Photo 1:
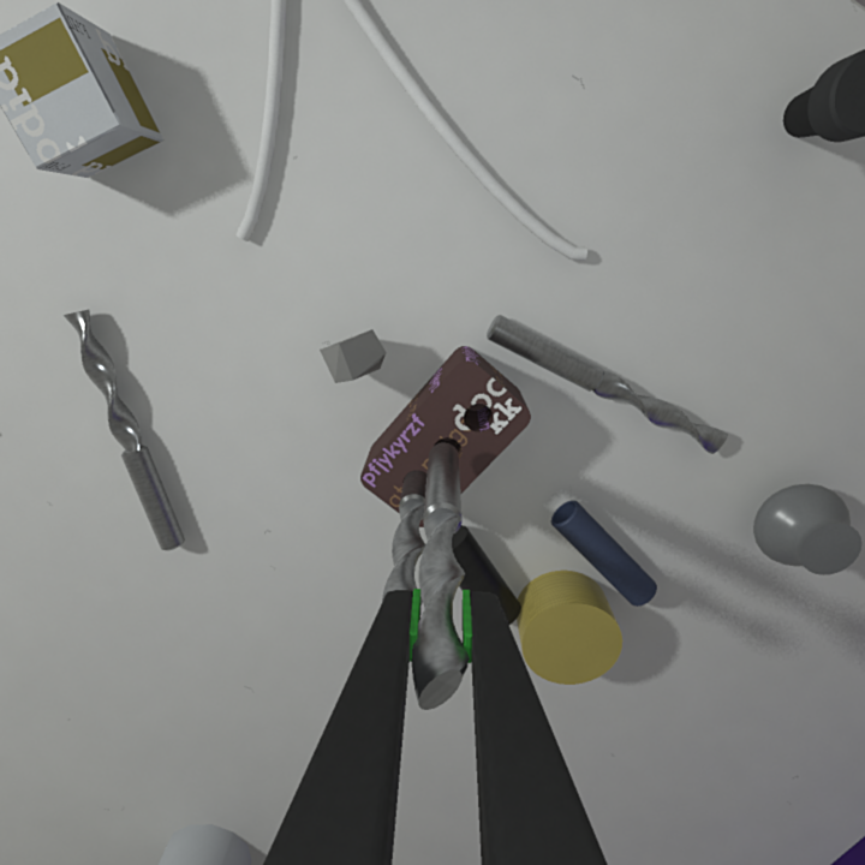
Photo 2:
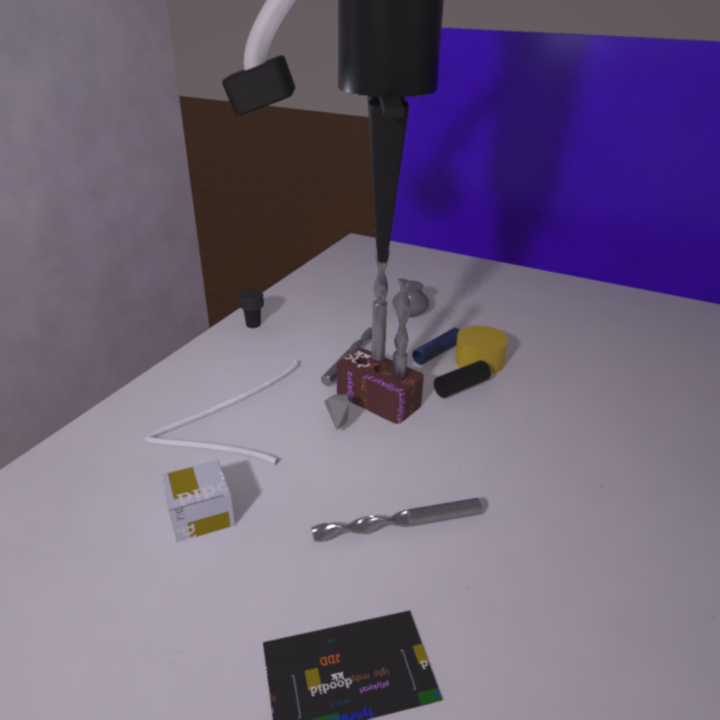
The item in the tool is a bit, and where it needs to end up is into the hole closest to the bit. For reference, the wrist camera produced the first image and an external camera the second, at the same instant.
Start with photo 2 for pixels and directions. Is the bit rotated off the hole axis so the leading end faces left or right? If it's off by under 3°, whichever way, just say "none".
none
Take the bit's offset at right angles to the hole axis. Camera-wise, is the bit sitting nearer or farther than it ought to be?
nearer
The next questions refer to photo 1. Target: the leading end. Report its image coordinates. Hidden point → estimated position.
(443, 455)
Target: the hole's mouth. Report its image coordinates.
(447, 451)
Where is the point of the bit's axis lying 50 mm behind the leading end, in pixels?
(442, 517)
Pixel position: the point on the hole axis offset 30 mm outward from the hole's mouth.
(447, 481)
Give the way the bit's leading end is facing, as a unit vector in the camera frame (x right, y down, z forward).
[0.03, -0.33, 0.94]
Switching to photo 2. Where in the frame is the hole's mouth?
(380, 368)
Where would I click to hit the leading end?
(378, 357)
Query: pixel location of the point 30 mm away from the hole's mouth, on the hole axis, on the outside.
(382, 338)
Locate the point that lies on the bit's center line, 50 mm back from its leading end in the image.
(380, 304)
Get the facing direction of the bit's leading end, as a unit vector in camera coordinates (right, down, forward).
[-0.01, 0.85, 0.53]
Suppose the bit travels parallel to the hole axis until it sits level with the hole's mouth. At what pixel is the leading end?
(377, 369)
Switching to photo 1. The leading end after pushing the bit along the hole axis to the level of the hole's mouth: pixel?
(443, 445)
